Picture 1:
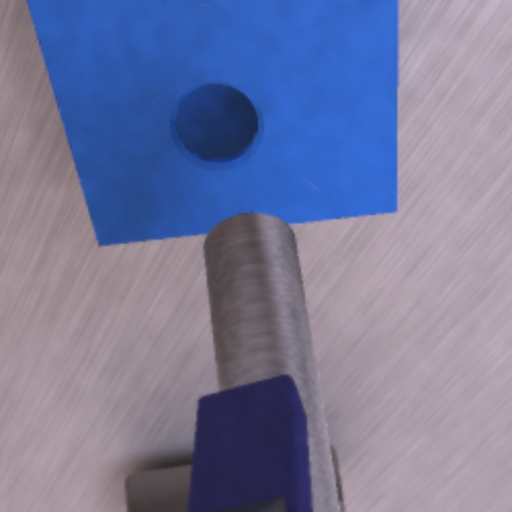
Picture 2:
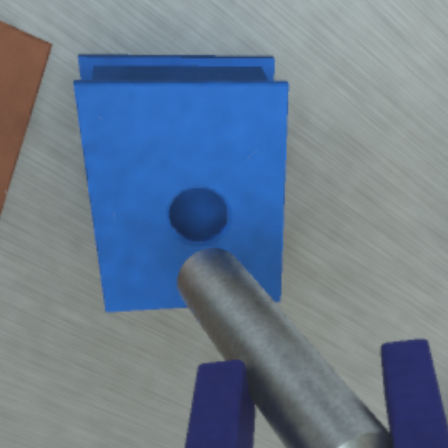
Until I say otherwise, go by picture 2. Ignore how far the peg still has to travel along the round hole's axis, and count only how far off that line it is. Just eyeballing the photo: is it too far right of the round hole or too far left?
It's too far left.

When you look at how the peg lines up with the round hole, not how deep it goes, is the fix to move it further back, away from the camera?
Yes

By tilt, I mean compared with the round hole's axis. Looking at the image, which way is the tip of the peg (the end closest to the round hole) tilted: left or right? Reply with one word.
left

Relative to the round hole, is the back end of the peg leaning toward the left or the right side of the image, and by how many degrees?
Toward the right side, 15 degrees
